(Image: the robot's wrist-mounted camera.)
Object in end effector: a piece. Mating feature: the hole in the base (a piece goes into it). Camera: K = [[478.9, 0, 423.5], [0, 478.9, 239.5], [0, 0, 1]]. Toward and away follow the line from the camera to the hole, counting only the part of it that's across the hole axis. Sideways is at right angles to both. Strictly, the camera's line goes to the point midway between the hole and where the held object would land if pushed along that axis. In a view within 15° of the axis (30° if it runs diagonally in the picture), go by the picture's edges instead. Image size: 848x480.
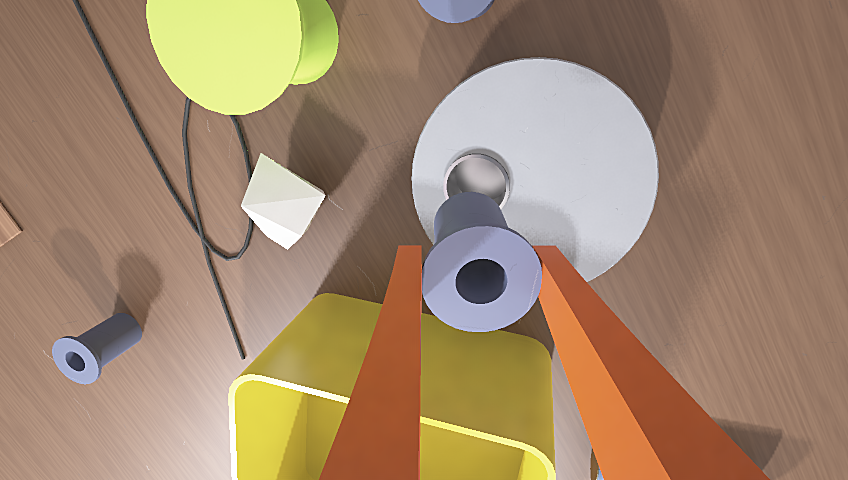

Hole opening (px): (475, 187)
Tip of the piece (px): (468, 225)
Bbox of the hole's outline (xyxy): [446, 157, 506, 216]
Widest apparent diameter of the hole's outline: 60 px
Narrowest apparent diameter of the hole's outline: 58 px
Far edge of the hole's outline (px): (463, 213)
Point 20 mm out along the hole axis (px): (468, 201)
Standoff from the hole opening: 40.6 mm
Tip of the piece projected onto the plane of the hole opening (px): (483, 191)
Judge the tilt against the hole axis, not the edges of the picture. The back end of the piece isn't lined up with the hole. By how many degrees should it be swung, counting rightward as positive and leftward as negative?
-13.5°
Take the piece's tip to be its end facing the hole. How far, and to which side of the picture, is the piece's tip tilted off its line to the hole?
13.5° to the left
